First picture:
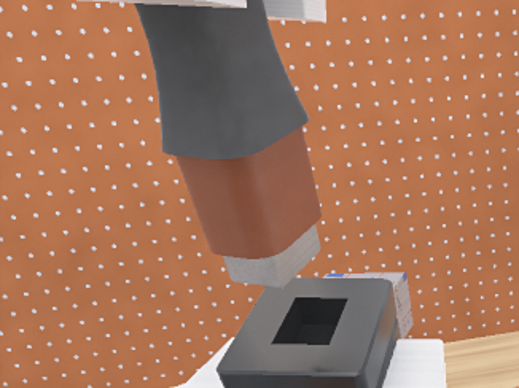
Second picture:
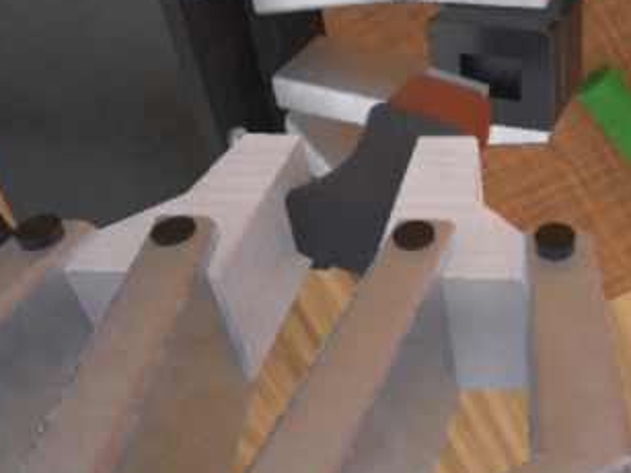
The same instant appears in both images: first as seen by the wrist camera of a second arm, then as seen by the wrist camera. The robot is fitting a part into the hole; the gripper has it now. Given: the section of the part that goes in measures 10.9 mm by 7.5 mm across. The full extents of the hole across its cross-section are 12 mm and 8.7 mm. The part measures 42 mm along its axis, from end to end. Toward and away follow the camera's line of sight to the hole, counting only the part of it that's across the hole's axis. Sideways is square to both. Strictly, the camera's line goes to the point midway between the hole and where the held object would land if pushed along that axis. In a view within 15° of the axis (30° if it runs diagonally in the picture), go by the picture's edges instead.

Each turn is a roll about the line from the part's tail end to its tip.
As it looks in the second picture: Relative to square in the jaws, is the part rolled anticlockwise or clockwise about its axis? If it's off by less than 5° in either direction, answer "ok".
Clockwise

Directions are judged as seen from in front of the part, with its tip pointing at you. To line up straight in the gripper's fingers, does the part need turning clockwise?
Yes

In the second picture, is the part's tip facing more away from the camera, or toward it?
Away
